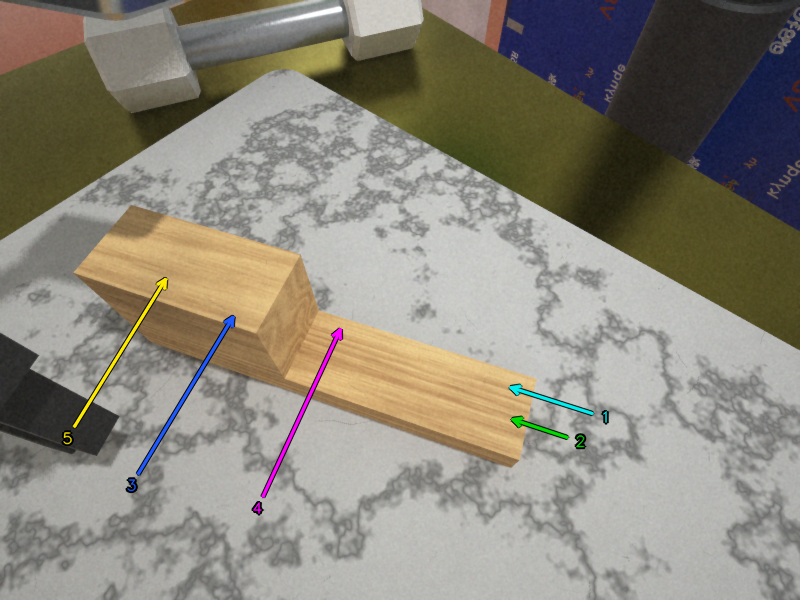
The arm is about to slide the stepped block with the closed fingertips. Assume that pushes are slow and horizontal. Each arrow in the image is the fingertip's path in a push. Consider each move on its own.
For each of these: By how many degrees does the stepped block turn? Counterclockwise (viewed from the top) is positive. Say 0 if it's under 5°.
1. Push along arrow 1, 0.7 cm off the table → 0
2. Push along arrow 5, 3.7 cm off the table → -15
